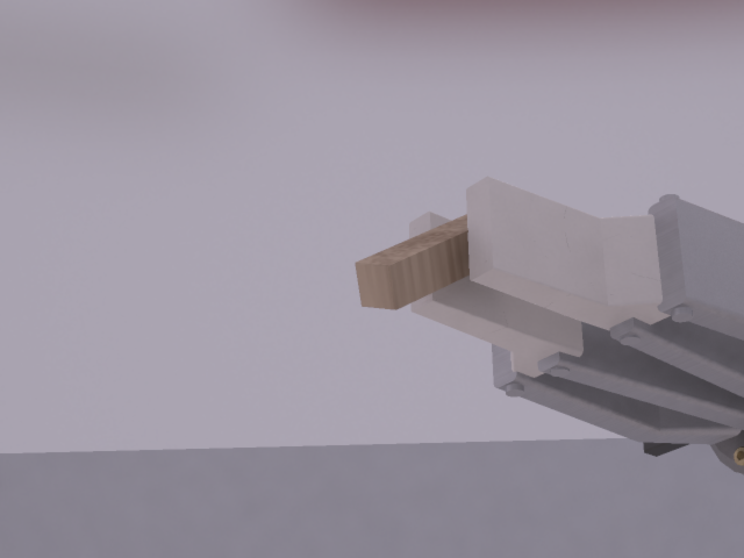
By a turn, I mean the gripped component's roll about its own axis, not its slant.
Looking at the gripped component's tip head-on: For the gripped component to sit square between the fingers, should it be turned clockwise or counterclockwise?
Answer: Counterclockwise

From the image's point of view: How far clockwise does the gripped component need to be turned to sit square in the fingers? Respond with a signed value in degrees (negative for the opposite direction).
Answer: -26
